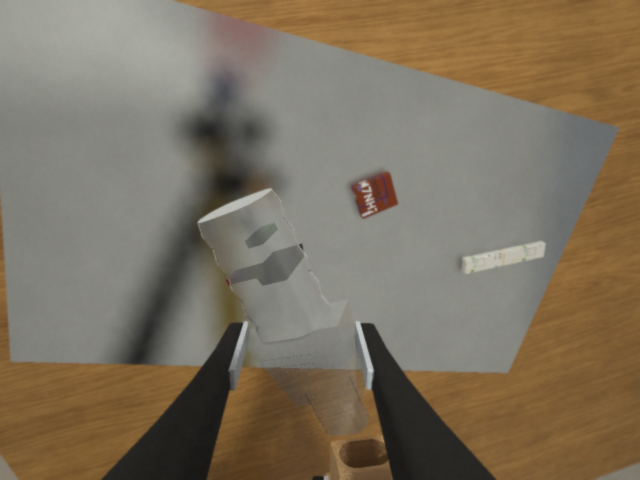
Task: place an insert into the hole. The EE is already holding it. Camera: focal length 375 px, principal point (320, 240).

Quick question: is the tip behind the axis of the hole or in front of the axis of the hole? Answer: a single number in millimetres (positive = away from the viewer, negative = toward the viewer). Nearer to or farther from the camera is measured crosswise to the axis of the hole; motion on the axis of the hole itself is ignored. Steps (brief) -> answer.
Tip at (346, 422), hole at (364, 453)
Gap along the axis ≈ 10.0 mm
Pushed straight in, it lands at (345, 446)
Its miss has a component of 3.8 px away from the viewer
Scale that way ≈ 2.33 px/mm
Offset = 3.8 / 2.33 = 1.6 mm
=> 1.6
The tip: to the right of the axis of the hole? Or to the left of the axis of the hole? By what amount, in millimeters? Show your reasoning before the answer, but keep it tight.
Tip at (346, 422), hole at (364, 453)
Gap along the axis ≈ 10.0 mm
Pushed straight in, it lands at (345, 446)
Its miss has a component of 19.4 px to the left
Scale that way ≈ 2.95 px/mm
Offset = 19.4 / 2.95 = 6.6 mm
=> 6.6 mm left
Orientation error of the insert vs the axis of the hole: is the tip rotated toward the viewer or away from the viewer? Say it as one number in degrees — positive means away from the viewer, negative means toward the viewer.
7
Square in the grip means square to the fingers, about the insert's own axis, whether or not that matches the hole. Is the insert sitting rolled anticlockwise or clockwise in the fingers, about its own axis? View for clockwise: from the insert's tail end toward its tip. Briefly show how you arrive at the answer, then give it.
Across its tip, its midline runs from (326, 423) to (367, 422)
Square in the fingers, that would run from (325, 430) to (367, 414)
So it's rolled about 22° clockwise
=> clockwise
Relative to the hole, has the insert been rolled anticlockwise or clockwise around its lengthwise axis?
clockwise
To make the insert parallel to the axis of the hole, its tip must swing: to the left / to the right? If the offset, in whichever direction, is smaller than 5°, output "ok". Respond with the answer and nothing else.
left
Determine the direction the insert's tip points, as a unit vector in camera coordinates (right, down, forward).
[0.39, 0.87, 0.30]
